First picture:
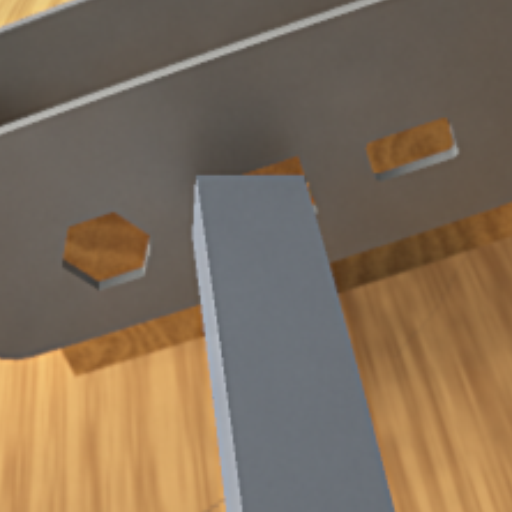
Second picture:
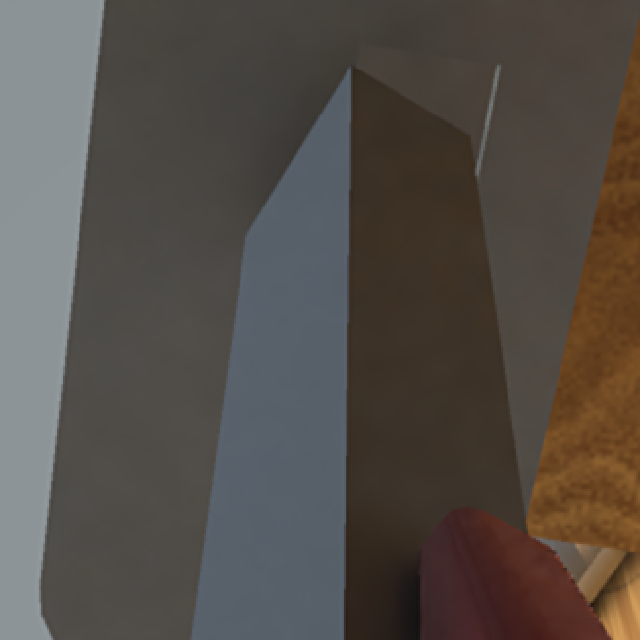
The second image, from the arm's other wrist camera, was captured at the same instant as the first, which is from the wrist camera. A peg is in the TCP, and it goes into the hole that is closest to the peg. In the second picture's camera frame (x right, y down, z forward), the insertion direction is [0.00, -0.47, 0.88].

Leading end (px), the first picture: (247, 204)
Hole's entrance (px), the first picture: (258, 201)
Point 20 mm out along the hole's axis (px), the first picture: (276, 284)
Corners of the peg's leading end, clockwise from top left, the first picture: (195, 173), (303, 174), (296, 234), (192, 234)
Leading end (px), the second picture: (357, 184)
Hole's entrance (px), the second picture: (412, 153)
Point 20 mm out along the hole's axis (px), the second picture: (418, 247)
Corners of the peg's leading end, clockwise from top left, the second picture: (351, 63), (470, 134), (362, 299), (246, 233)
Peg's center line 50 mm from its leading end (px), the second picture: (355, 496)
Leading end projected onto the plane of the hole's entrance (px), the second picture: (357, 158)
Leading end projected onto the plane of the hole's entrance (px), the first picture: (242, 181)

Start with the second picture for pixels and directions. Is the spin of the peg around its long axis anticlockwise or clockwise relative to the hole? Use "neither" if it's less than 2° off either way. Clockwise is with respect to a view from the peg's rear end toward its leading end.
Clockwise

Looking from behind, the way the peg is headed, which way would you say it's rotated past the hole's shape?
Clockwise.

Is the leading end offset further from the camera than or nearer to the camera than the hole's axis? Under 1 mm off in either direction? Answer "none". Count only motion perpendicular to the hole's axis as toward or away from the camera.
none

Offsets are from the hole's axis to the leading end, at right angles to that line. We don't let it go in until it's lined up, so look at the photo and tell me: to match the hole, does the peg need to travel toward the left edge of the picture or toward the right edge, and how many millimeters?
Toward the right edge, 4 mm

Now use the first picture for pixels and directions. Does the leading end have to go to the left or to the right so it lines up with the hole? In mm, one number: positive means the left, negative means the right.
-2

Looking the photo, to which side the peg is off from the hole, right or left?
Left
